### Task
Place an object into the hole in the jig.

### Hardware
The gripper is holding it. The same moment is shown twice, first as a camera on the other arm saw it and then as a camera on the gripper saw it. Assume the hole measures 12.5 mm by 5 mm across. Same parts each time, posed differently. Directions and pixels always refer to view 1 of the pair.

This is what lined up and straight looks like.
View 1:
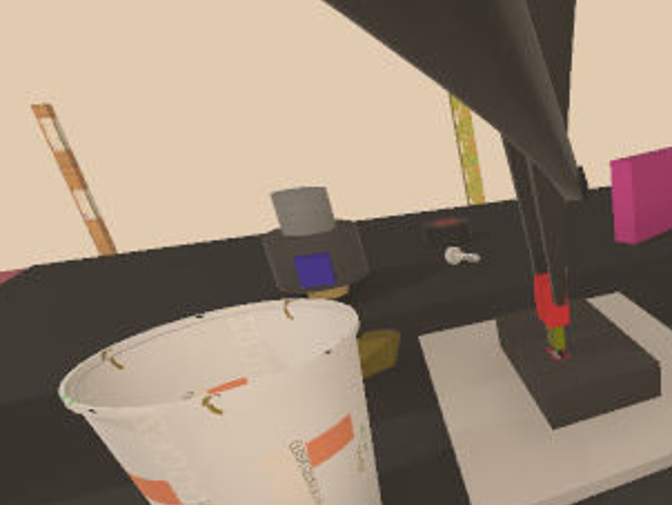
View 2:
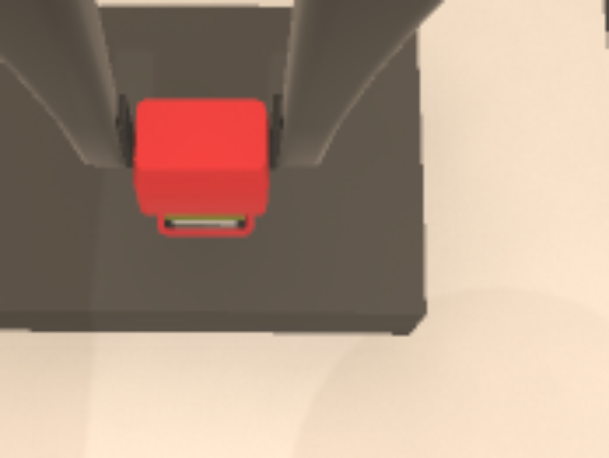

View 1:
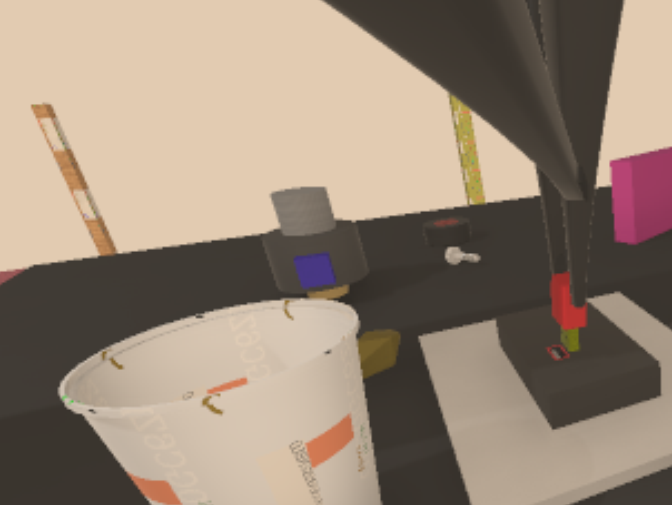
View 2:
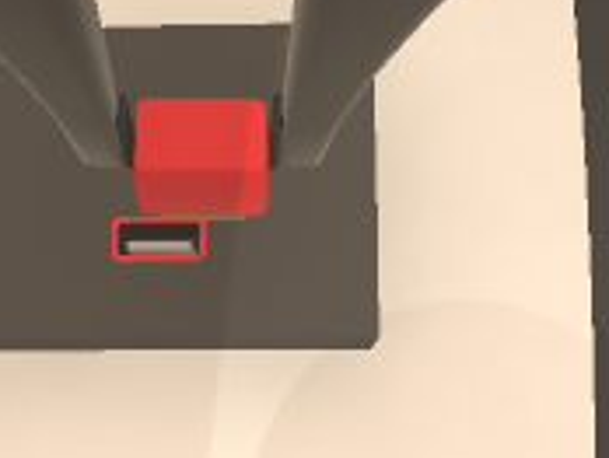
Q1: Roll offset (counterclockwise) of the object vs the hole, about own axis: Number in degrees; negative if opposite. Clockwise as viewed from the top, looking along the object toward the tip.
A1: 0
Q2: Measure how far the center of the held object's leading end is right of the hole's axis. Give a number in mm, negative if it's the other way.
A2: 6
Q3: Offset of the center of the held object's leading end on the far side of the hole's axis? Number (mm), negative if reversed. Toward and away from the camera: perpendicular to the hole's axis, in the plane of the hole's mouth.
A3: -6
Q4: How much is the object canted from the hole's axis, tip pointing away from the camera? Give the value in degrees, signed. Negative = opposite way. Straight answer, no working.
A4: 1
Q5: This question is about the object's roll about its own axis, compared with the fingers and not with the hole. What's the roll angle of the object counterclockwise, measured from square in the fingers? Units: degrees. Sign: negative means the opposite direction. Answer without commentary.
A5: 0
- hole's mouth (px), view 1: [557, 352]
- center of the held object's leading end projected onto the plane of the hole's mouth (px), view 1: [571, 356]

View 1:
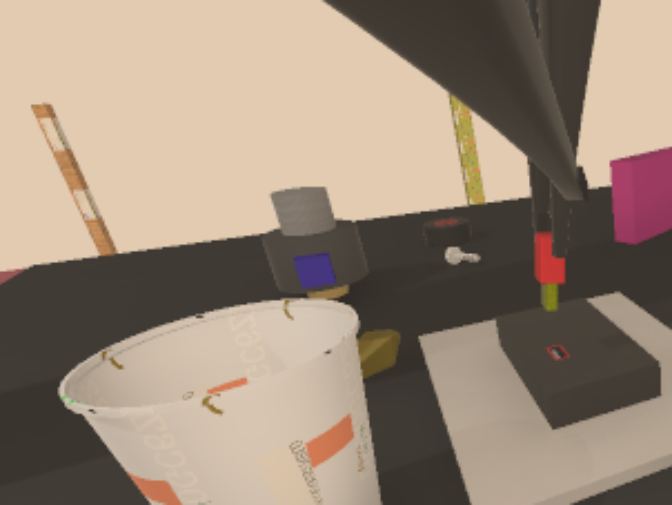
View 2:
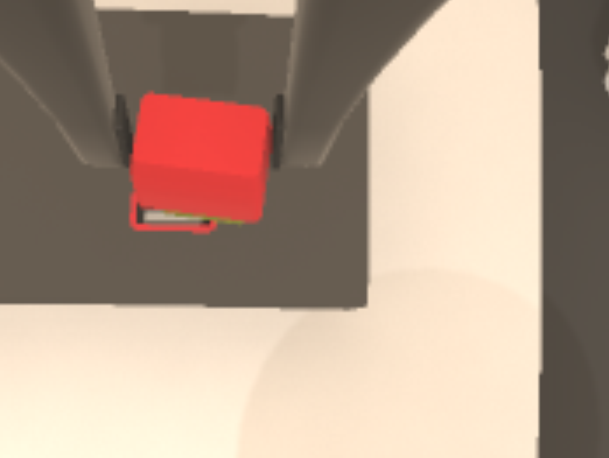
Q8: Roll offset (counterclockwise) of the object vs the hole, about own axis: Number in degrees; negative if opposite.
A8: -8
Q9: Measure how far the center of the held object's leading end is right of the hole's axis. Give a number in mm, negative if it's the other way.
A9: -1
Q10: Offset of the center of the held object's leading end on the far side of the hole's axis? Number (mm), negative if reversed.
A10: -4
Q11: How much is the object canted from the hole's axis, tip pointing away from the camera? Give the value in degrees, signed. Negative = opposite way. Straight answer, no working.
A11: -8
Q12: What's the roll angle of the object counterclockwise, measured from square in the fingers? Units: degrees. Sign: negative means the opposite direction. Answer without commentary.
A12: -8
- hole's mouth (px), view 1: [557, 352]
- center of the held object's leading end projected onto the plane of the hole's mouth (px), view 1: [555, 356]

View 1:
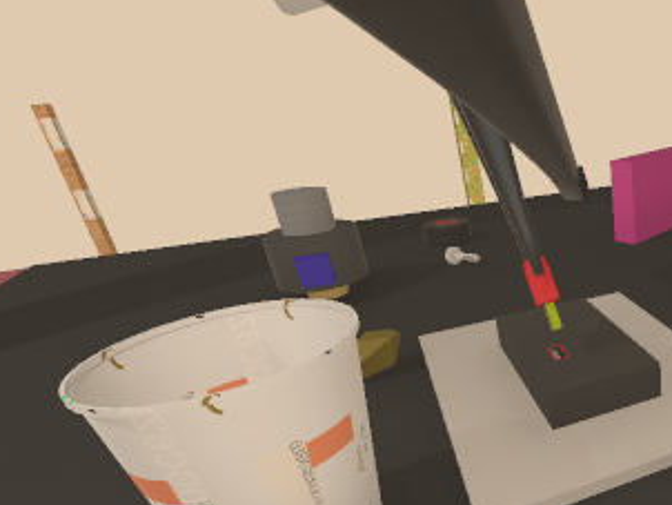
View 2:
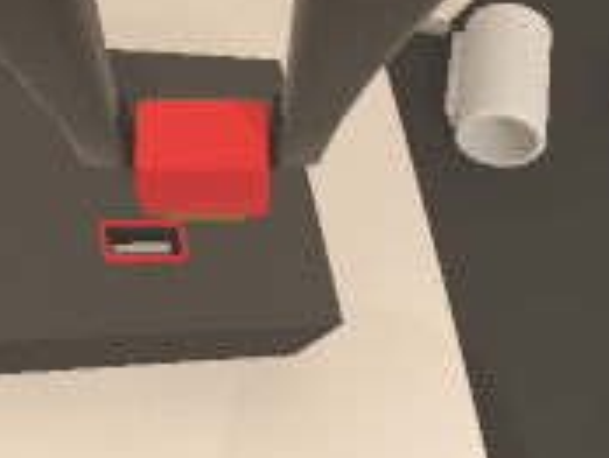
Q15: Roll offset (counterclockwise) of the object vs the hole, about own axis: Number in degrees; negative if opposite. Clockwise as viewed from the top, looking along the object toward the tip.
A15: -11
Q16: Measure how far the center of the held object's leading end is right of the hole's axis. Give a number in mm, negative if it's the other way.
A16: 1
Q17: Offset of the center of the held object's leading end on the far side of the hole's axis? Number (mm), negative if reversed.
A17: -4
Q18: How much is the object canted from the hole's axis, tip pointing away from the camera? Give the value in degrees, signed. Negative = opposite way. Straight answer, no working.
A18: -25
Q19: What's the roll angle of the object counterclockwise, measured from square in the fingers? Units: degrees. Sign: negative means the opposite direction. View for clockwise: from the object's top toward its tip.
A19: 0
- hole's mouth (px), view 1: [557, 352]
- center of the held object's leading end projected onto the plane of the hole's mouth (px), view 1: [560, 356]

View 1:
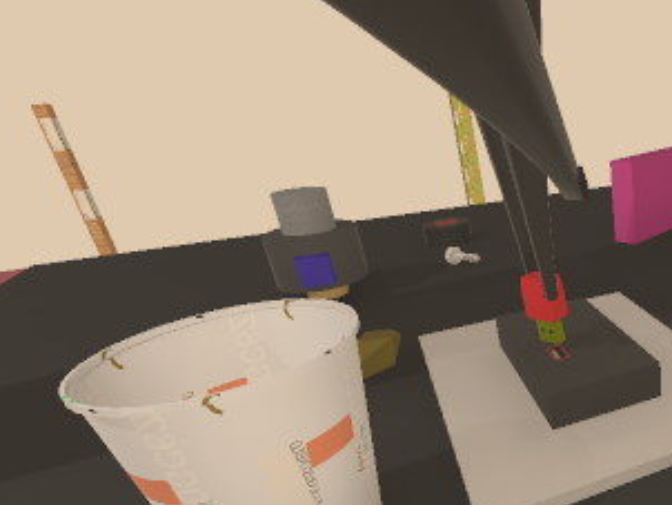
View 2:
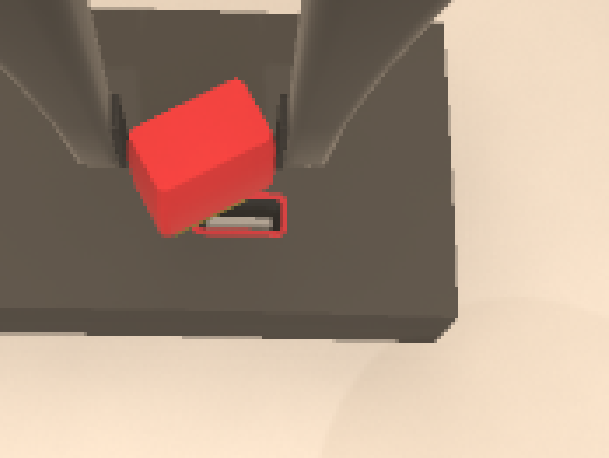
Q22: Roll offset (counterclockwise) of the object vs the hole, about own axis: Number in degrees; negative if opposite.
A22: 28
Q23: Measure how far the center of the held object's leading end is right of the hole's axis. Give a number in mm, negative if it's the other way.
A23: -2
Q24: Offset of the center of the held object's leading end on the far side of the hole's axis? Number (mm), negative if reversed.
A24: 5
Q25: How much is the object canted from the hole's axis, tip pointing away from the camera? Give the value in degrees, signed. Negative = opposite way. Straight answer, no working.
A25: -2
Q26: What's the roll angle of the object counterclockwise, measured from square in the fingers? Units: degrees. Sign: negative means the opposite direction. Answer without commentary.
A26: 28
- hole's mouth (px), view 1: [557, 352]
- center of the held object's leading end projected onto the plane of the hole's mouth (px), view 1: [553, 347]
